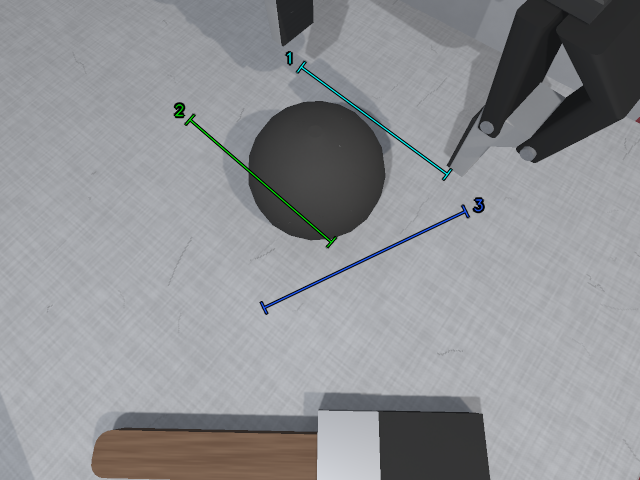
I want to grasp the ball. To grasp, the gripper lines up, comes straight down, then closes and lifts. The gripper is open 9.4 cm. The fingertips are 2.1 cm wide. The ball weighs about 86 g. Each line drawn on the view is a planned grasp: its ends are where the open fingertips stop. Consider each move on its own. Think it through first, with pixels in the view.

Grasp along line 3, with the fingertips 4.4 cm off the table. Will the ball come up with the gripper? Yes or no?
Open fingertips: (263, 307) and (465, 211)
Way in: clear.
Between the pads: nothing. They close 1.1 cm to the side of it.
Answer: No

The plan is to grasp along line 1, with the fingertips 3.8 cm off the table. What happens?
Open fingertips: (301, 67) and (447, 174)
Way in: clear.
The fingers overlap it by 1.1 cm from their tips.
They meet a corner or a slope.
That's too steep for friction to hold.
Answer: It slips out as the fingers close.
